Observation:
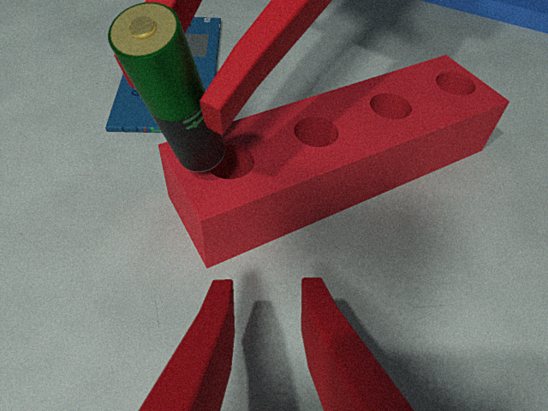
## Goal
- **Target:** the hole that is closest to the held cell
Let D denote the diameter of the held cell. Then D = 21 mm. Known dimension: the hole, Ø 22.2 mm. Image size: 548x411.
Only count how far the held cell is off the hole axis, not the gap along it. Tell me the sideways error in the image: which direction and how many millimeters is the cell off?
Left, 12.2 mm
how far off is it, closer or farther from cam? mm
closer, 3.9 mm
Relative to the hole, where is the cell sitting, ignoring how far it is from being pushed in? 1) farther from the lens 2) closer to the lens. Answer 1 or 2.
2
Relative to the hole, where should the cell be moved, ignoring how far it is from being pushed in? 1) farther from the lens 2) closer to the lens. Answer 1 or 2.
1
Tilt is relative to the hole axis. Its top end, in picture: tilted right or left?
left
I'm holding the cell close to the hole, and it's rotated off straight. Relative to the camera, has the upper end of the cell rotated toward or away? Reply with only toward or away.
toward
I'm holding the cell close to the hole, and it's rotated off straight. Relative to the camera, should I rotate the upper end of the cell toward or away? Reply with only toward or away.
away
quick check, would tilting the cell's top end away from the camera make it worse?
no
